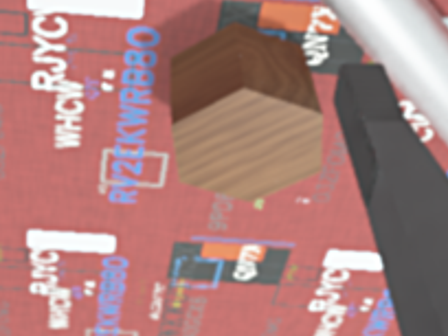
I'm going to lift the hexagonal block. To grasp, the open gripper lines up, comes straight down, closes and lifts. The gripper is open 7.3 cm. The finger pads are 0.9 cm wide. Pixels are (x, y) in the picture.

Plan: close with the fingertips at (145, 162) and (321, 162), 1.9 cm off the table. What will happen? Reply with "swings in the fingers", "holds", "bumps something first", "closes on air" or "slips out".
slips out
